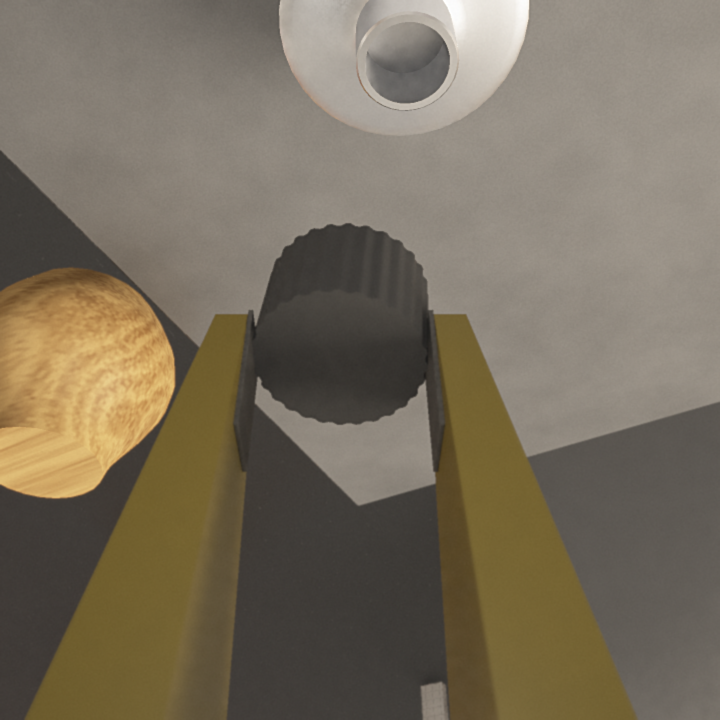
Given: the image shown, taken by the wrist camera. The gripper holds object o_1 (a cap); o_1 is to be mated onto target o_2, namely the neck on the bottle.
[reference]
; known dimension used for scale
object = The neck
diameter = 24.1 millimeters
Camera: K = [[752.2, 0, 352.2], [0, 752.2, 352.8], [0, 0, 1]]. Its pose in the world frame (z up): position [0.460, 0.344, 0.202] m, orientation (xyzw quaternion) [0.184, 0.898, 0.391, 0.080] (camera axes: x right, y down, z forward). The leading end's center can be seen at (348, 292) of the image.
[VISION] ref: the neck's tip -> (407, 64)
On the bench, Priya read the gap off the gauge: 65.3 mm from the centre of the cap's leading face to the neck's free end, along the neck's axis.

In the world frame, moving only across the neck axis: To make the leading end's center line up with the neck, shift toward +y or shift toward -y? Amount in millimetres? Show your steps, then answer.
Move to the right ≈ 14.3 mm, along [-0.94, 0.33, 0.00]
Move further from the camera ≈ -11.0 mm, along [0.33, 0.94, 0.00]
y: 14.3 × 0.33 + -11.0 × 0.94 = -5.6 mm
So: -y, 5.6 mm

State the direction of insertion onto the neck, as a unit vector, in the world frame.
[0.00, 0.00, -1.00]

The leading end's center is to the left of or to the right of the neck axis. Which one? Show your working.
Leading end at (348, 292), neck at (407, 64)
Gap along the axis ≈ 65.3 mm
Pushed straight on, it lands at (349, 111)
Its miss has a component of 60.0 px to the left
Scale that way ≈ 4.2 px/mm
Offset = 60.0 / 4.2 = 14.3 mm
So: left

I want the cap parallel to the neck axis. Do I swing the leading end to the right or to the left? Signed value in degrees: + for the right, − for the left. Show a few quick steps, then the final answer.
Leading end at (348, 292)
10 mm back along its center line: (343, 325)
If it were straight, that would be at (348, 331)
The difference has a component of 4.0 px to the left
At about 5.69 px/mm, that's 4.0 / 5.69 = 0.7 mm
Its rear end leans asin(0.7 / 10) = 4° that way, so its leading end points to the right
So: -4

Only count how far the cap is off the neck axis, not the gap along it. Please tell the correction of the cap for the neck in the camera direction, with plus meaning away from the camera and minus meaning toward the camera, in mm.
-11.0 mm

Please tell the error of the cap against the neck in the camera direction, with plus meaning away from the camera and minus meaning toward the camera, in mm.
+11.0 mm

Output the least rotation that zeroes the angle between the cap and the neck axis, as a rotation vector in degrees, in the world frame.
[-8, -1, 0]

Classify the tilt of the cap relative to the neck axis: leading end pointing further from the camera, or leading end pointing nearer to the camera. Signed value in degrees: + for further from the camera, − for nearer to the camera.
7

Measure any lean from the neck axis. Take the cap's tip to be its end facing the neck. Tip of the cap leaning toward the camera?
No

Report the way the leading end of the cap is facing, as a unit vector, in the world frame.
[-0.02, 0.14, -0.99]
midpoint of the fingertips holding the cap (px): (341, 335)
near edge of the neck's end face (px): (406, 14)
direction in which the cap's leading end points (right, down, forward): [0.08, -0.64, 0.76]
